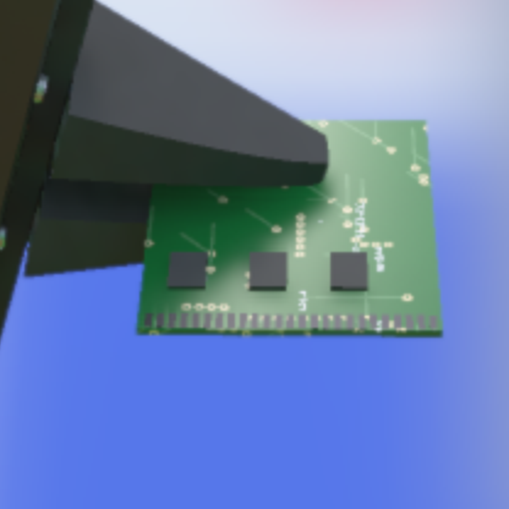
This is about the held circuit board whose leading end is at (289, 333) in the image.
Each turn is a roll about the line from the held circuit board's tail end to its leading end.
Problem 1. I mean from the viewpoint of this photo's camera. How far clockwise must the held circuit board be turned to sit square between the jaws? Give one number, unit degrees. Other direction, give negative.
16.6
